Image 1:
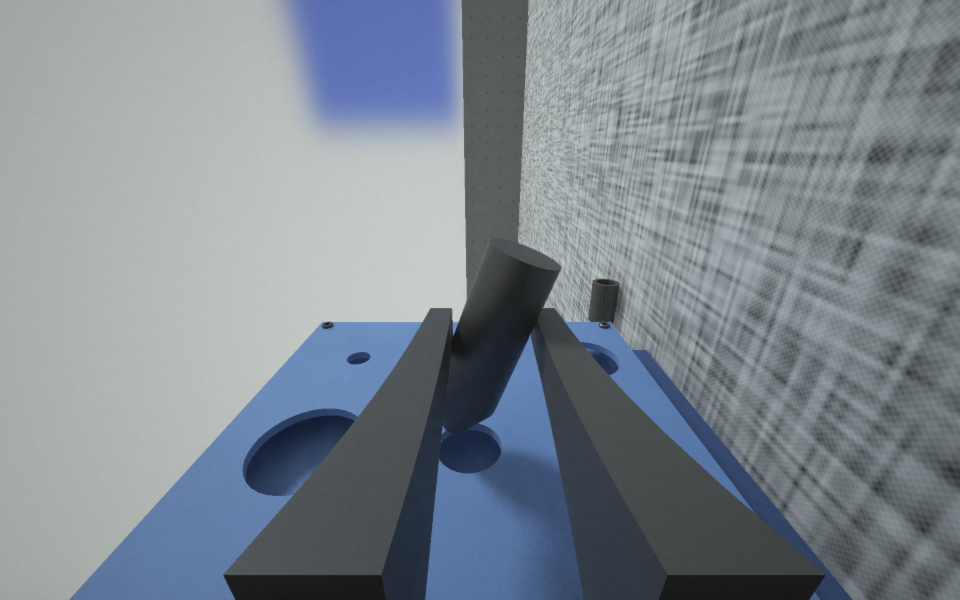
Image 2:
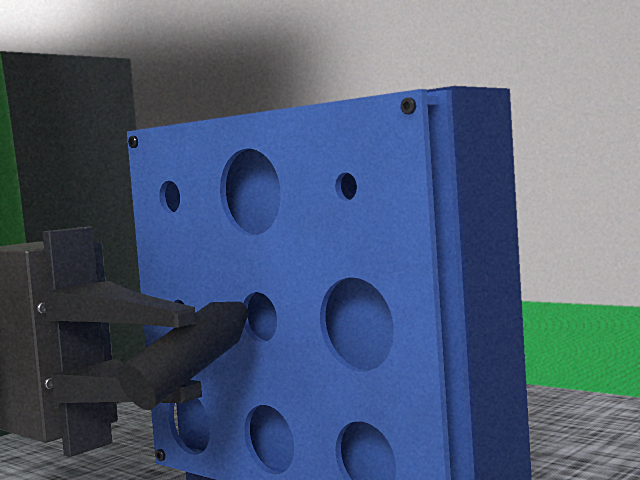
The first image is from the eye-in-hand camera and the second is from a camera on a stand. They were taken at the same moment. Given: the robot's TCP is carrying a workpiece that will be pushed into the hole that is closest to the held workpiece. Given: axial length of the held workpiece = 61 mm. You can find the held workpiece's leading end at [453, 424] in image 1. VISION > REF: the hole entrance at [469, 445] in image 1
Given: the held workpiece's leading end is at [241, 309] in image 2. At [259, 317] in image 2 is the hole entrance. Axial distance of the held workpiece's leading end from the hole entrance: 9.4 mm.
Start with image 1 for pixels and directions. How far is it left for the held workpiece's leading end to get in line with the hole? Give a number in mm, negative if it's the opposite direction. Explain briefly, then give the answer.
Tip at [453, 424], hole at [469, 445]
Gap along the axis ≈ 9.4 mm
Pushed straight in, it lands at [454, 446]
Its miss has a component of 15.0 px left
Scale that way ≈ 2.98 px/mm
Offset = 15.0 / 2.98 = 5.0 mm
=> -5.0
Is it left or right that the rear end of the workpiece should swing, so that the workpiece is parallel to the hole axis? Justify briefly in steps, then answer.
Tip at [453, 424]
50 mm back along its center line: [510, 289]
If it were straight, that would be at [447, 280]
The difference has a component of 62.3 px right
At about 3.68 px/mm, that's 62.3 / 3.68 = 16.9 mm
Its rear end leans asin(16.9 / 50) = 20° that way, so its tip points left
=> Left
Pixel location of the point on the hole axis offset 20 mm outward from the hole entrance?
[468, 397]
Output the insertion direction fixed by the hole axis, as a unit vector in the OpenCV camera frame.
[0.00, 0.92, 0.39]
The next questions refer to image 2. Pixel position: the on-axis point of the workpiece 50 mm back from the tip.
[157, 372]
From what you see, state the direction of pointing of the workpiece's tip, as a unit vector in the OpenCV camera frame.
[0.59, -0.43, 0.68]
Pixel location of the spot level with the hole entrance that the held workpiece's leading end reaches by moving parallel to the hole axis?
[257, 305]
